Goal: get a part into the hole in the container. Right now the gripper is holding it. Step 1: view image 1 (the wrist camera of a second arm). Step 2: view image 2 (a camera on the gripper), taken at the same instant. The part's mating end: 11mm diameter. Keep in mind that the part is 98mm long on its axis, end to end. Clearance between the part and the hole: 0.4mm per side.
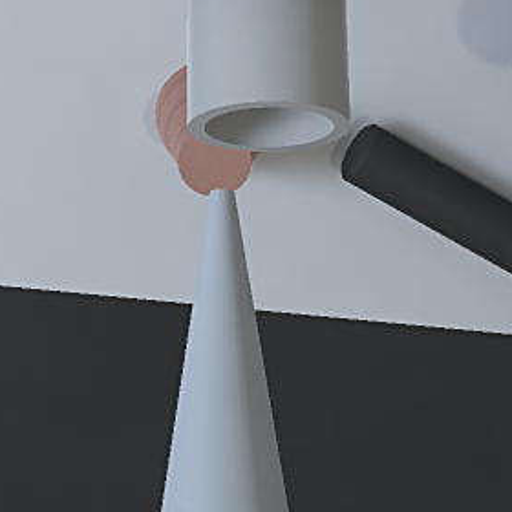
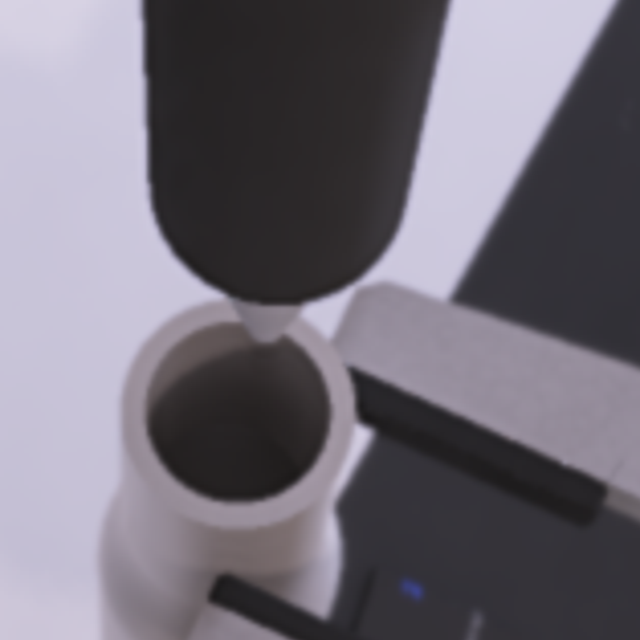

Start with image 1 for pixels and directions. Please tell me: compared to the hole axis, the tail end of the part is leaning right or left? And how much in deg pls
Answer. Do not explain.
0 degrees
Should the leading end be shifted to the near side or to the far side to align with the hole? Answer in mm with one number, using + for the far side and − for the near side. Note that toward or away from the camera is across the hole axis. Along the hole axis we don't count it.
0
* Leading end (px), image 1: (222, 191)
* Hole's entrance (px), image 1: (268, 128)
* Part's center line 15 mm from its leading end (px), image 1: (223, 358)
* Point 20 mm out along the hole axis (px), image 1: (272, 346)
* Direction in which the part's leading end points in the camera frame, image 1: [0.00, -0.94, 0.33]
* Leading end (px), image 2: (265, 325)
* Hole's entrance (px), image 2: (238, 411)
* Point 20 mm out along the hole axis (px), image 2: (248, 330)
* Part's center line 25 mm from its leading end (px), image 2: (276, 206)
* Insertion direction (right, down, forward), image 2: [-0.01, 0.33, 0.94]
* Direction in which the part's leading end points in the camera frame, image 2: [0.00, 0.34, 0.94]
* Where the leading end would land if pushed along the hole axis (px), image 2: (261, 350)
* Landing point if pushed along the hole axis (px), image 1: (222, 129)
